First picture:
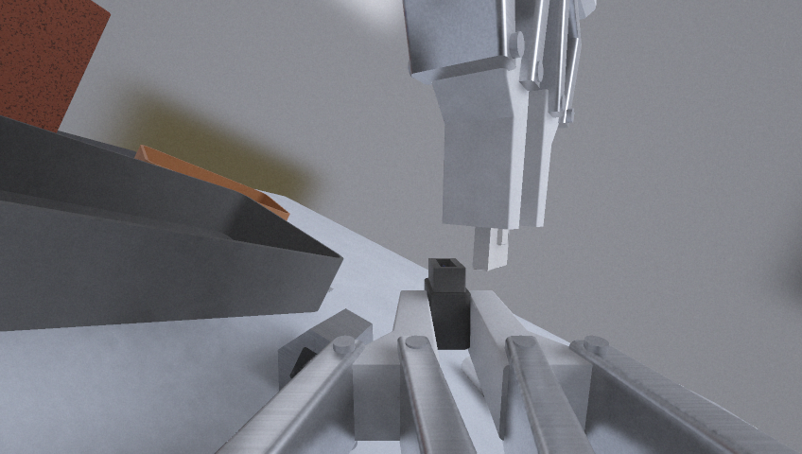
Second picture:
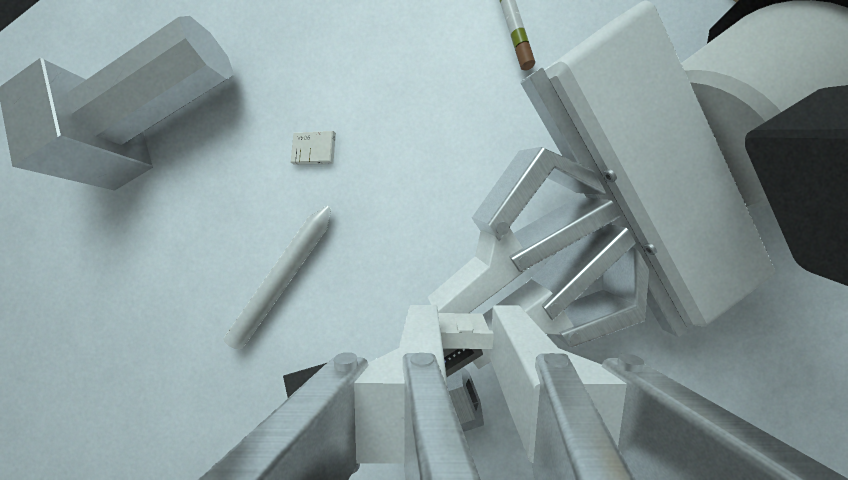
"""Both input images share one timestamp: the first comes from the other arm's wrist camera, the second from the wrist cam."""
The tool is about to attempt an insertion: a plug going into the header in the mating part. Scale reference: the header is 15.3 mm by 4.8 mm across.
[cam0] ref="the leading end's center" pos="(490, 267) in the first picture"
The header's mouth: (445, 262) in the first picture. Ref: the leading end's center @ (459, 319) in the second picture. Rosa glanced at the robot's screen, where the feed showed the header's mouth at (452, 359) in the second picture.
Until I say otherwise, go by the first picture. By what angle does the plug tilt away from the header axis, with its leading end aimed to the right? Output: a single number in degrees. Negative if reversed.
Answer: -3

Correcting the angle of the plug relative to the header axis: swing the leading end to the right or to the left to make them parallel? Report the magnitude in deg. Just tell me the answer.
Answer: right, 3 degrees

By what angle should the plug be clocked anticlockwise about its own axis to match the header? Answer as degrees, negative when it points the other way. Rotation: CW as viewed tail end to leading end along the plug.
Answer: 36

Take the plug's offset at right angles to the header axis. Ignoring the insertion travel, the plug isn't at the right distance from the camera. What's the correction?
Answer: Move it farther from the camera.

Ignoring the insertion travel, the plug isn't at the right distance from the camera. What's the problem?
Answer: It's too close to the camera.

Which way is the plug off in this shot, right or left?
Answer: It's off to the right.

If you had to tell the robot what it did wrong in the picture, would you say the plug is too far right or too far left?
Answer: I'd say it's too far right.
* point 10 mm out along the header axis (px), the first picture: (445, 231)
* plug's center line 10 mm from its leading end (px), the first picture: (492, 233)
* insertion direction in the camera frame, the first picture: [0.00, 1.00, 0.06]
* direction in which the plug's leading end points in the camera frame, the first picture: [-0.05, 1.00, 0.07]
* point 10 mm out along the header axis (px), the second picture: (456, 377)
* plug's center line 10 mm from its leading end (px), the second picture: (463, 332)
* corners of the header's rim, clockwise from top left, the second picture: (430, 366), (467, 342), (474, 353), (438, 375)
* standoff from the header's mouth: 0 mm
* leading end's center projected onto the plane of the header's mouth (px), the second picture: (459, 318)
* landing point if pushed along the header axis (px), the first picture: (490, 268)
